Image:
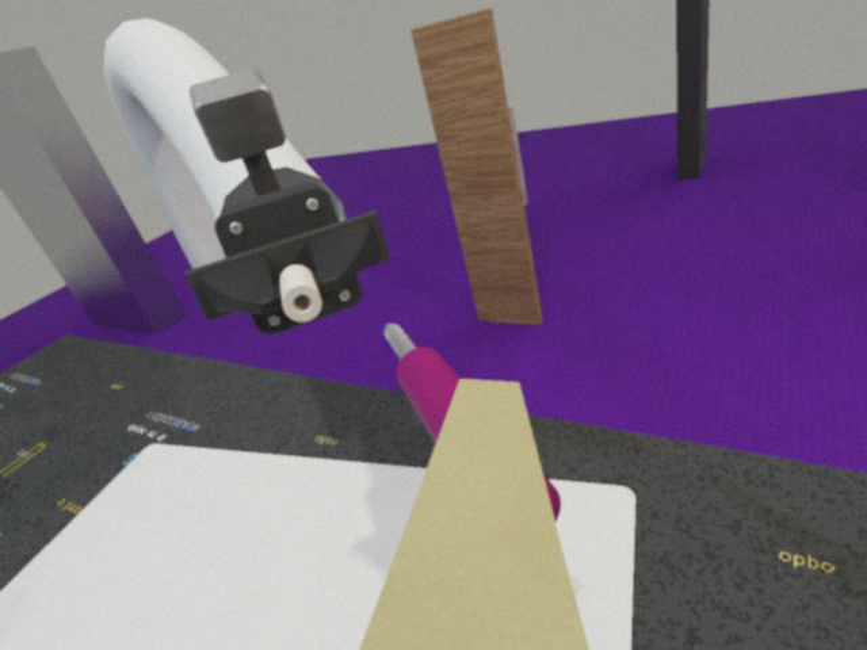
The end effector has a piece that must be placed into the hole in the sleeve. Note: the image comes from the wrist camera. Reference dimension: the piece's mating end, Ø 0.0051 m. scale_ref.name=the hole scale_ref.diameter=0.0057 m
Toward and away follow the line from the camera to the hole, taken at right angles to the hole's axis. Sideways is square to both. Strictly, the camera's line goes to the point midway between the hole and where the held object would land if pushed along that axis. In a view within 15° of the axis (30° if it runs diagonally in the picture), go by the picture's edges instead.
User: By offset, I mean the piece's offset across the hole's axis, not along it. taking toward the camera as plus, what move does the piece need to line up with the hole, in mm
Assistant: +10.7 mm
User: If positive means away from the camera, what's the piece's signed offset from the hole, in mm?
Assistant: +10.7 mm
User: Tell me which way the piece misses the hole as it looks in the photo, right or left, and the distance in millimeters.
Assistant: Right, 21.6 millimeters
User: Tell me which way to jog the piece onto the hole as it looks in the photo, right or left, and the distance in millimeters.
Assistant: Left, 21.6 millimeters
